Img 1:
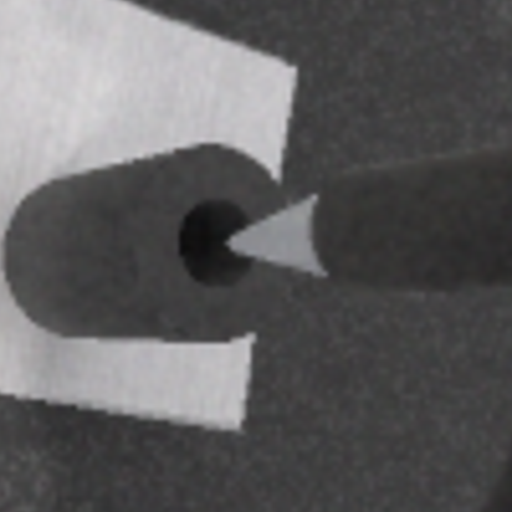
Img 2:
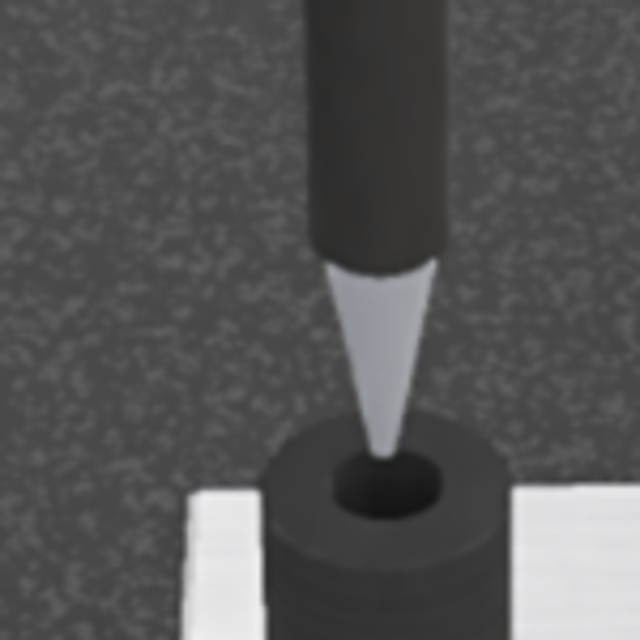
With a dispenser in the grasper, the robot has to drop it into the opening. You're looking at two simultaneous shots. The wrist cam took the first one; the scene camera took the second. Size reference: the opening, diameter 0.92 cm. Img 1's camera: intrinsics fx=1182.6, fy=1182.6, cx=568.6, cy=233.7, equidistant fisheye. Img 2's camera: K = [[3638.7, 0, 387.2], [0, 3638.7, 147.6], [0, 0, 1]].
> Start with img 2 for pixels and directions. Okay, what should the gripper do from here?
It's lined up and straight, so slide it straight in.

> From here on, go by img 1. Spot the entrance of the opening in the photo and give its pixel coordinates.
(217, 242)

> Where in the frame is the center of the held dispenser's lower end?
(236, 243)

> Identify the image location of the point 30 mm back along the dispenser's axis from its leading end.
(437, 223)

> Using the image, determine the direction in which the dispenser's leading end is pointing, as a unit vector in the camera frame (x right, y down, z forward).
[-0.74, 0.06, 0.67]

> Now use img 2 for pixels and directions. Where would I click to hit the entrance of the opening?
(386, 483)

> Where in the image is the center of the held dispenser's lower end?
(383, 449)

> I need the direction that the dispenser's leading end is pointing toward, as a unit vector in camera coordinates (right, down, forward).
[0.01, 0.84, 0.55]

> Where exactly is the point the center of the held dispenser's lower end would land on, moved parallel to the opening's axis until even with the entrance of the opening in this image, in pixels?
(383, 484)

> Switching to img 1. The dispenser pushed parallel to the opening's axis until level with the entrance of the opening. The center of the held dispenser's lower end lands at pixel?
(218, 244)
